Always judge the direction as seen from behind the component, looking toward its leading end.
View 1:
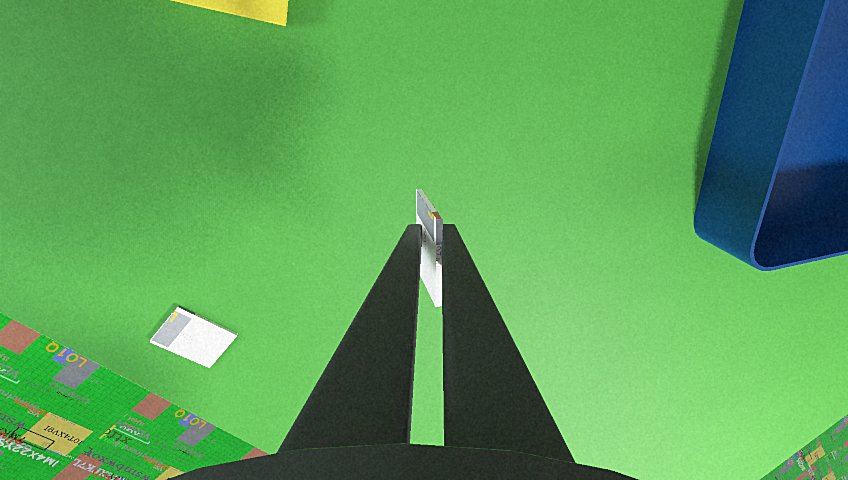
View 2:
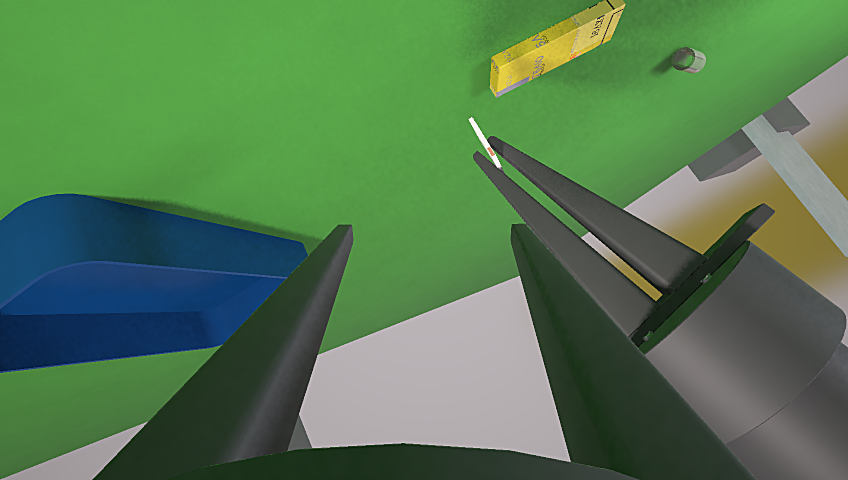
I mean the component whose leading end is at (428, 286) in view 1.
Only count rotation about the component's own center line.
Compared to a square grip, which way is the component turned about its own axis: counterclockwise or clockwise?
Counterclockwise

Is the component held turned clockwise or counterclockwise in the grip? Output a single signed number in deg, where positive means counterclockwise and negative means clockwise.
17
